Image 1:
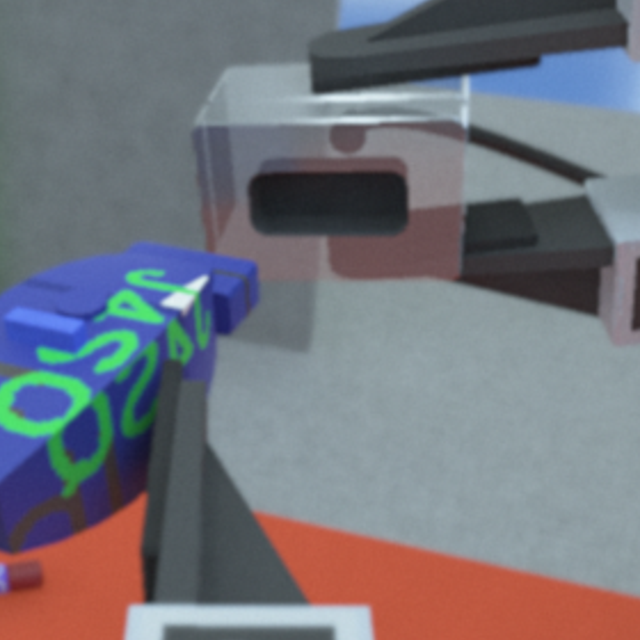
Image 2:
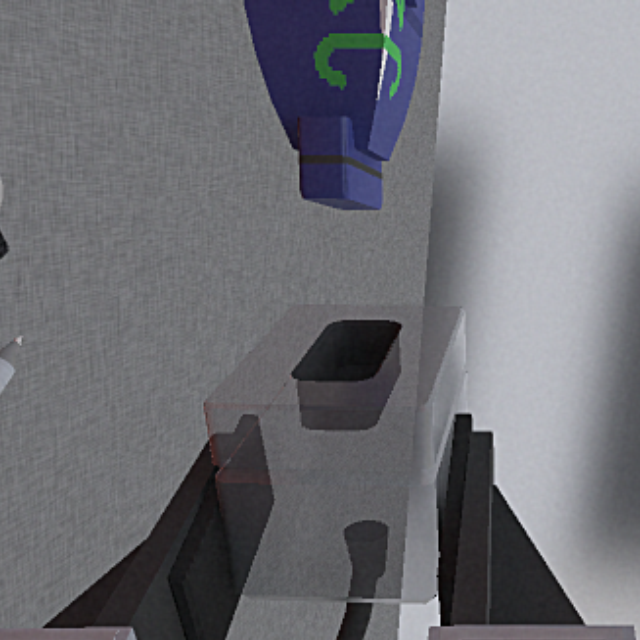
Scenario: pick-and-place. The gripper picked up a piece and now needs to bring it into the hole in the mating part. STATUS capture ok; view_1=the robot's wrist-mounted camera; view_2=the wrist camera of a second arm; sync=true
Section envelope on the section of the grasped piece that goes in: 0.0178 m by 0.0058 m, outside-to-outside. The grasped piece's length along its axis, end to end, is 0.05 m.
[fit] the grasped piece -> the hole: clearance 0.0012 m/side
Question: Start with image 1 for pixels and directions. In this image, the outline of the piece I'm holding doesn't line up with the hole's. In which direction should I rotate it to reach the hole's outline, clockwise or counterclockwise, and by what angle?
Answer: Counterclockwise, 2°.
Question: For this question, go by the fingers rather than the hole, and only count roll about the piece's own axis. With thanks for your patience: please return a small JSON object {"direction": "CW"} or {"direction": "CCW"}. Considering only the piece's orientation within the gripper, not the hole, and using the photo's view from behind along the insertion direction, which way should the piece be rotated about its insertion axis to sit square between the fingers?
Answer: {"direction": "CW"}
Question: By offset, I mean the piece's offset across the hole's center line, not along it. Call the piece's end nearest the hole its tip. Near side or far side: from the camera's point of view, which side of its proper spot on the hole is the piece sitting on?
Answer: Far side
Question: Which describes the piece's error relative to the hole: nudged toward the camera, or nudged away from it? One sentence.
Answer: It's nudged away from the camera.
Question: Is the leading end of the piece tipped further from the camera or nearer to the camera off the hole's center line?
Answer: nearer
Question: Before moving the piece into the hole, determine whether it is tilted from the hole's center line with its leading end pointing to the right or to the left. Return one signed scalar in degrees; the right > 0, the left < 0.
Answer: 14
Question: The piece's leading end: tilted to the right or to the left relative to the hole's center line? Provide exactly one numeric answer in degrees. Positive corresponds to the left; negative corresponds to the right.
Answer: -14
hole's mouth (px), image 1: (327, 204)
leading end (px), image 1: (198, 270)
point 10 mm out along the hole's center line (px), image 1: (317, 238)
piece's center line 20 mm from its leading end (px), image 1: (117, 350)
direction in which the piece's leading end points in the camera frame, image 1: [0.44, -0.56, 0.71]
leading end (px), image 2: (344, 204)
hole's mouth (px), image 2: (350, 348)
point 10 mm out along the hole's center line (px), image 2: (343, 260)
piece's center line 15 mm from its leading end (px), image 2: (340, 74)
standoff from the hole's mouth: 13.2 mm
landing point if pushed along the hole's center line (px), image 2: (352, 309)
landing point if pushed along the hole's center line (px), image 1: (219, 225)
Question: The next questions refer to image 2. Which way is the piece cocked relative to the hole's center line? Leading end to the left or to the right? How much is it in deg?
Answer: 3 degrees left
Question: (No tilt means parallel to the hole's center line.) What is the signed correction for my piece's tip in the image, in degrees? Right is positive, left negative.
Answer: 3°
